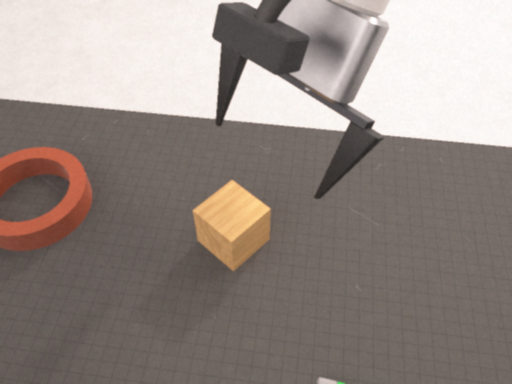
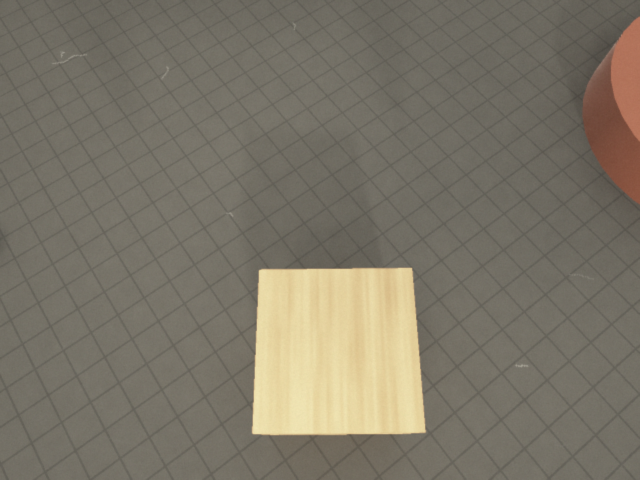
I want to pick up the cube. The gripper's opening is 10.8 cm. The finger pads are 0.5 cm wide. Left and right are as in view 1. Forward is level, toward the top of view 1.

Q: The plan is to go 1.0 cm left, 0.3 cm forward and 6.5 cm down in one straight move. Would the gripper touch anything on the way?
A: No.
